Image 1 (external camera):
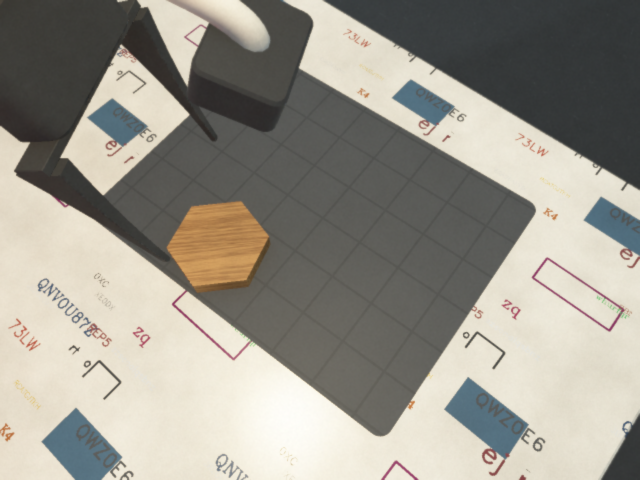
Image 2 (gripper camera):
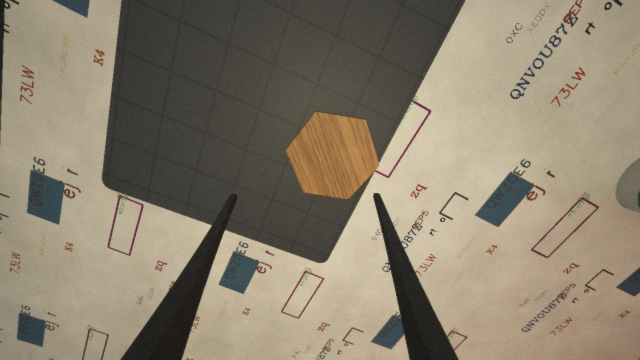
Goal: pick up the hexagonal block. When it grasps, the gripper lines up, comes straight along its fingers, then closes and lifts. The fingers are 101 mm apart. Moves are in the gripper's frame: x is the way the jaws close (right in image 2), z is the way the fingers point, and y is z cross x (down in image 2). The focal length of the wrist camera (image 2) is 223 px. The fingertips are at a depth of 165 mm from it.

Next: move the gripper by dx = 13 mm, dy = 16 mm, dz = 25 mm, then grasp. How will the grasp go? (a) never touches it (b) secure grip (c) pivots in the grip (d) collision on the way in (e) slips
e

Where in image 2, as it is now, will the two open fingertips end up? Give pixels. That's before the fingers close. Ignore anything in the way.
(265, 189) and (381, 188)

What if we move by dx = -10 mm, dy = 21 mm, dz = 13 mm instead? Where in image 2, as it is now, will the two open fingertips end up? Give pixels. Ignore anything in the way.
(235, 203) and (354, 202)

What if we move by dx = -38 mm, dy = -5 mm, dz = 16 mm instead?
(193, 178) and (322, 177)

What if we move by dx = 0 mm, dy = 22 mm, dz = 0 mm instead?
(243, 216) and (369, 215)

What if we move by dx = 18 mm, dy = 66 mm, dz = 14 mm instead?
(275, 235) and (379, 234)

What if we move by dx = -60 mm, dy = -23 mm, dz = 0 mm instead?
(139, 171) and (288, 170)
